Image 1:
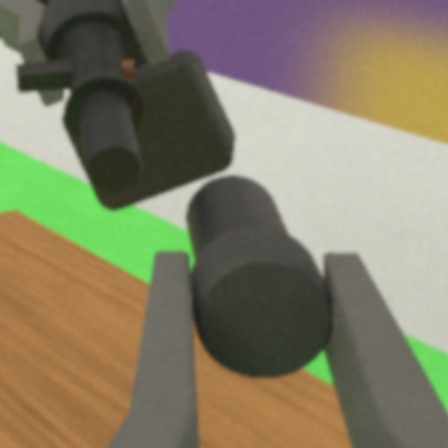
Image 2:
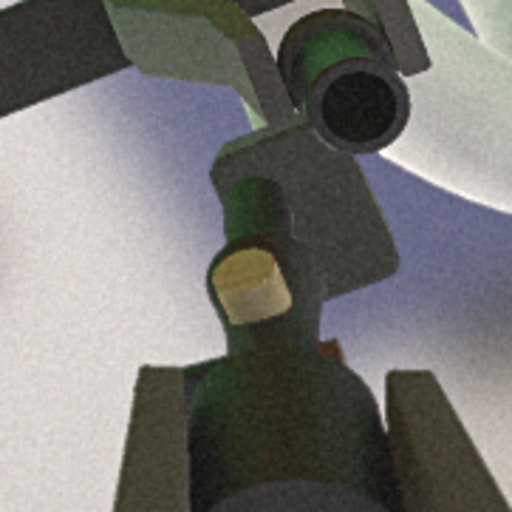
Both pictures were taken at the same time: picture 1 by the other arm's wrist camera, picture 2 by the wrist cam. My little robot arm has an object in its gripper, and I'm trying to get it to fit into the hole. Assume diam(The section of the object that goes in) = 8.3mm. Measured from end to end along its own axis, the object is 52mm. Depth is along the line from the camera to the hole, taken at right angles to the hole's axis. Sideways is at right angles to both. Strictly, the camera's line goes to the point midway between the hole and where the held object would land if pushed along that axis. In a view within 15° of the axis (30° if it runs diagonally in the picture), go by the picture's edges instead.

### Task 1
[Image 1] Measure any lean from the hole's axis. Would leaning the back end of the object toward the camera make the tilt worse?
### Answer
Yes
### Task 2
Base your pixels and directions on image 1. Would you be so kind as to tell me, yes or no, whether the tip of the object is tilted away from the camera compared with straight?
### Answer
Yes
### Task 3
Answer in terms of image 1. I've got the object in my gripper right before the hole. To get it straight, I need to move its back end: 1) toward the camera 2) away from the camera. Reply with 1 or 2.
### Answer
2
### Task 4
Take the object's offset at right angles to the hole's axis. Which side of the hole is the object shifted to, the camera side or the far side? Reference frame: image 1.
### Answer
The camera side, 7.6 mm.
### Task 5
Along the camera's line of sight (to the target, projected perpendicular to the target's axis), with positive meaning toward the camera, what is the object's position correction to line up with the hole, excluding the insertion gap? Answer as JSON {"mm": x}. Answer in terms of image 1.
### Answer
{"mm": -7.6}
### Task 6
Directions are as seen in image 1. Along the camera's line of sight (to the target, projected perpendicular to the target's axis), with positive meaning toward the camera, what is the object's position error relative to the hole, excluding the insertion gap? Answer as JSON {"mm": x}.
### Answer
{"mm": 7.6}
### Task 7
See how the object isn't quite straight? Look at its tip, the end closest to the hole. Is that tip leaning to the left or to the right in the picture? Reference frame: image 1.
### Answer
Right
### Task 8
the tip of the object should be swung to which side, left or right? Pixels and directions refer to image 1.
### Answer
left
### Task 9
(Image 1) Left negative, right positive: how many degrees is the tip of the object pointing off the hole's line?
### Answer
3.1°
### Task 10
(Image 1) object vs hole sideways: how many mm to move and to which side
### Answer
15.2 mm, right
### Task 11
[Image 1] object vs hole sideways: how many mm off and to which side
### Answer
15.2 mm, left
